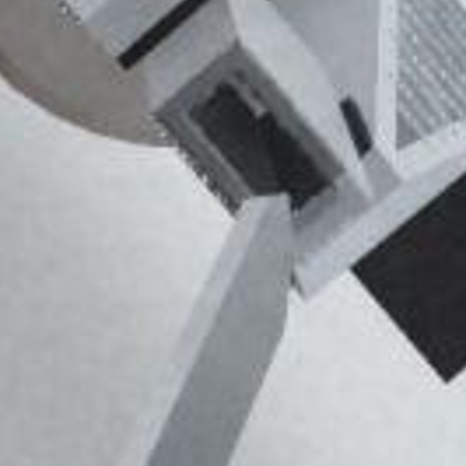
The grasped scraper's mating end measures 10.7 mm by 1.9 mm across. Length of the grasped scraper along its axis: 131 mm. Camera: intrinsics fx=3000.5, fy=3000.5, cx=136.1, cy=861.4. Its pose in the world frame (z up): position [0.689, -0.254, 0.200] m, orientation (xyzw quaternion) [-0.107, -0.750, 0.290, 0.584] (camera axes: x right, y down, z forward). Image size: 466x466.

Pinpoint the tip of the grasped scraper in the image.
(285, 221)

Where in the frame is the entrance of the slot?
(264, 158)

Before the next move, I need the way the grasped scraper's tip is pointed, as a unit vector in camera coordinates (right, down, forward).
[0.22, -0.58, 0.78]

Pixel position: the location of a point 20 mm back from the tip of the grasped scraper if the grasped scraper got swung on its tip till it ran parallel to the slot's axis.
(305, 295)

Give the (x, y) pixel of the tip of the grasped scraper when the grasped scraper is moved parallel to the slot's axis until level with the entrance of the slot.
(266, 155)

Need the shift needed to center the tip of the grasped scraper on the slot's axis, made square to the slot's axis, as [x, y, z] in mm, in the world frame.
[-0.1, 0.1, -0.3]

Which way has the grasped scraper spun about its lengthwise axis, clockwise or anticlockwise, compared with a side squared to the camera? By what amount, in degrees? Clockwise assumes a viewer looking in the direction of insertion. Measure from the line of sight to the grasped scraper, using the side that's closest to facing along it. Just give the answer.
29° anticlockwise

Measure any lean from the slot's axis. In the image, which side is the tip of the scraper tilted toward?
Right

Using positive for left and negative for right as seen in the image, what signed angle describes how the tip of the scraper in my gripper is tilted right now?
-15°

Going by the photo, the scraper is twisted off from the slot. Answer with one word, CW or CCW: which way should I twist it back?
CCW

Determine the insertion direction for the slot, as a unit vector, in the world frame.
[-0.74, -0.66, 0.10]

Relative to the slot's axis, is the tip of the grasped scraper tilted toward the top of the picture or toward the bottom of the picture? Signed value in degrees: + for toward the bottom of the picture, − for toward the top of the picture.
-9

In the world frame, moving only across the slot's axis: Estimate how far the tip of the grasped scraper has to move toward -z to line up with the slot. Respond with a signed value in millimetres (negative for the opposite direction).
0.3

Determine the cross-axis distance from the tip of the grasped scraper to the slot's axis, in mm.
0.3
